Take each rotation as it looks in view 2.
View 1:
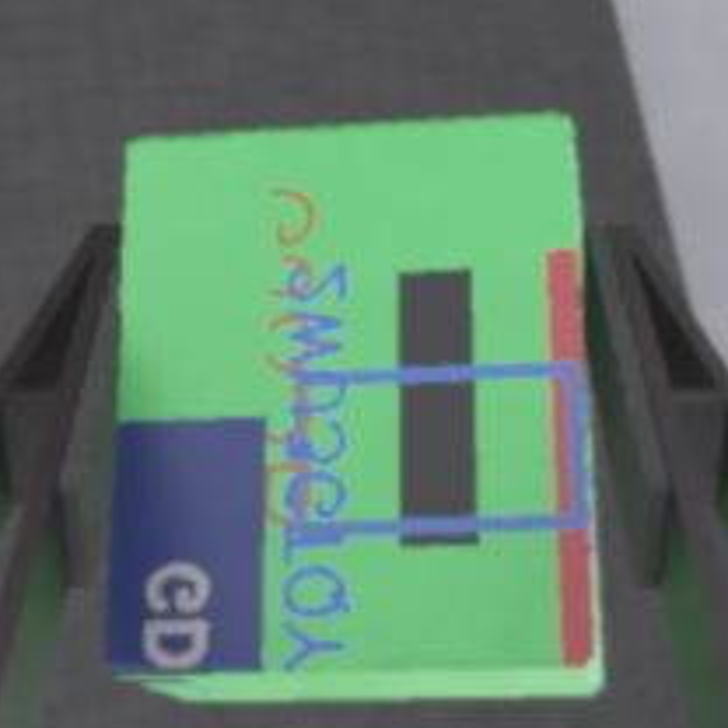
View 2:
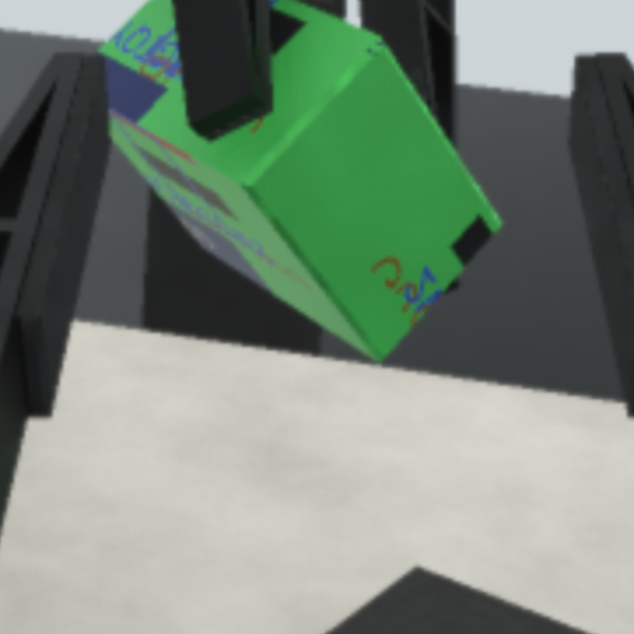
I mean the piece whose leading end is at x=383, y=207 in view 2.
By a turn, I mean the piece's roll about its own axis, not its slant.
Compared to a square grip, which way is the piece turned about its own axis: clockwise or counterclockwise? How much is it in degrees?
clockwise, 9 degrees
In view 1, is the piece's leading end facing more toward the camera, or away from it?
away
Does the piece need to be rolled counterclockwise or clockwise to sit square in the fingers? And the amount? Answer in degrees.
counterclockwise, 9 degrees
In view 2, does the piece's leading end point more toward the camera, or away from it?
toward
